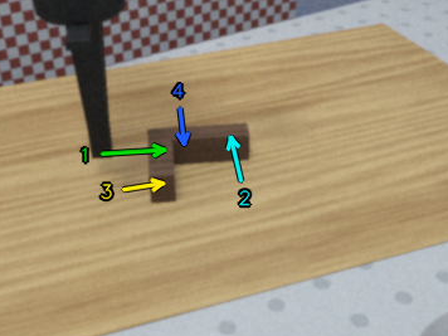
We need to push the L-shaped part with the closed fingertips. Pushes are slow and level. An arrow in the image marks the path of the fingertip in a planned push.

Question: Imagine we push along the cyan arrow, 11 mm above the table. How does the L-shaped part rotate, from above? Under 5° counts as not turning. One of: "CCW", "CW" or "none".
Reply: CCW
